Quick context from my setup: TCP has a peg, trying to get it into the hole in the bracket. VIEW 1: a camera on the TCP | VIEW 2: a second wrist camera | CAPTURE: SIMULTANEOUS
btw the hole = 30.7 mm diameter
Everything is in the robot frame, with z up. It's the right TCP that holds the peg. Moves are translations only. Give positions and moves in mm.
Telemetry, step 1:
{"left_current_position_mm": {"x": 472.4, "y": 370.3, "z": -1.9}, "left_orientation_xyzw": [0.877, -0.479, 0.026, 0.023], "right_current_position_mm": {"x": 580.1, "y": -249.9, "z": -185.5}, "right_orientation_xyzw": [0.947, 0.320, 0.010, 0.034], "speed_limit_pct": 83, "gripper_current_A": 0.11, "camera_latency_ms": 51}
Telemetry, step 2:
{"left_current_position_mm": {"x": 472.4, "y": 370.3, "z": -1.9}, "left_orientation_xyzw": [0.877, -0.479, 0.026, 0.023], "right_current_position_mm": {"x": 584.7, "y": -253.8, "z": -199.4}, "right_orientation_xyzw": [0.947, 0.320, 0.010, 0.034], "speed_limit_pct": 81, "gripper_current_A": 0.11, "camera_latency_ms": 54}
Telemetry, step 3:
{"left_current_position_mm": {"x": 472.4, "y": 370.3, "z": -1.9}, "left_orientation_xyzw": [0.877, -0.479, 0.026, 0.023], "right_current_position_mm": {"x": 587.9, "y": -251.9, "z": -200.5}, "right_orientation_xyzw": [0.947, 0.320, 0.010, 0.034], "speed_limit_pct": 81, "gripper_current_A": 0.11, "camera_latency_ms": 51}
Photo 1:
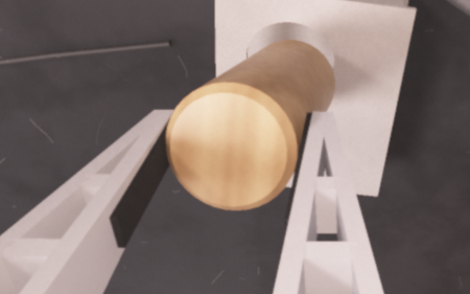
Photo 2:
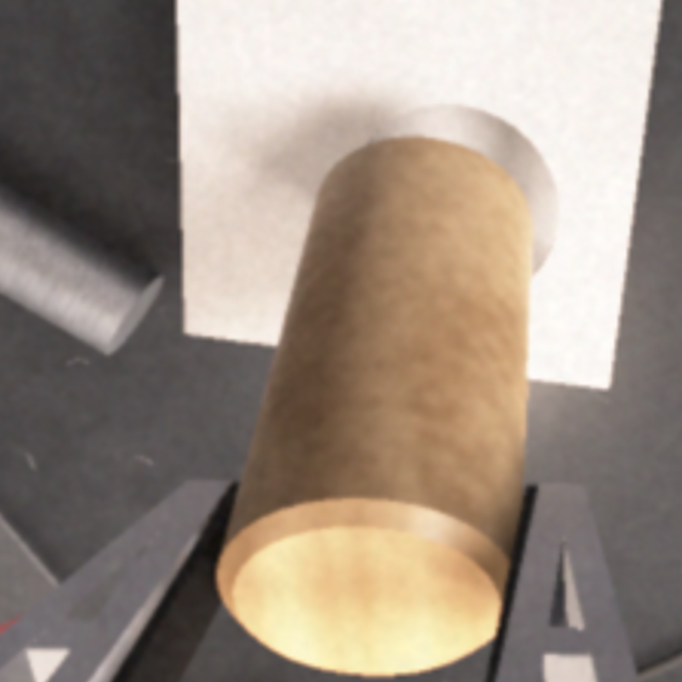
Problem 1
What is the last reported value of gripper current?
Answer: 0.11 A
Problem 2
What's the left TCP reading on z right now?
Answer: -1.9
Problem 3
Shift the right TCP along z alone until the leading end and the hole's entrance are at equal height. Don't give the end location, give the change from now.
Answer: {"x": 0.0, "y": 0.0, "z": -10.8}
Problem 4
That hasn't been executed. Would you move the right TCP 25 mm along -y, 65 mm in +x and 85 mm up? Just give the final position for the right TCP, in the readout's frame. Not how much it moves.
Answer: {"x": 652.9, "y": -276.9, "z": -115.5}
